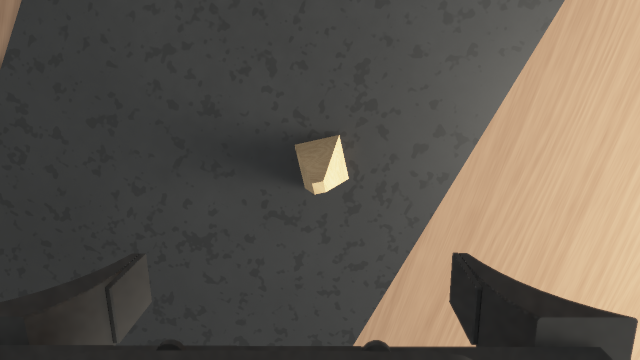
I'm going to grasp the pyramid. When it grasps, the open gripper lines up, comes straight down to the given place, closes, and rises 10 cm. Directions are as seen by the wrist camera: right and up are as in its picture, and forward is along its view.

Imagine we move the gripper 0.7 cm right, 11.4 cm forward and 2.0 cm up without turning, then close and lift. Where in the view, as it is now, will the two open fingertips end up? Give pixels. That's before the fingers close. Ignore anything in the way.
(243, 195) and (400, 194)

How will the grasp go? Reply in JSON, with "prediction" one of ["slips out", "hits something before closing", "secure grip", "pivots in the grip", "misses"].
{"prediction": "secure grip"}

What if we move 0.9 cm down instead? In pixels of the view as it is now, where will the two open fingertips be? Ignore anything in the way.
(149, 308) and (450, 309)

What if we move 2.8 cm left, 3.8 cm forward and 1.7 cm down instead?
(114, 299) and (343, 300)

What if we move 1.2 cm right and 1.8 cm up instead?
(192, 216) and (493, 215)

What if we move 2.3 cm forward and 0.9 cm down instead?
(176, 288) and (429, 288)

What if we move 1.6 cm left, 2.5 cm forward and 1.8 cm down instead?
(133, 312) and (383, 312)

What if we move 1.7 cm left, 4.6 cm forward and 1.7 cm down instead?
(152, 293) and (370, 294)

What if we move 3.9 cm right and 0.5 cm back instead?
(279, 281) and (596, 281)
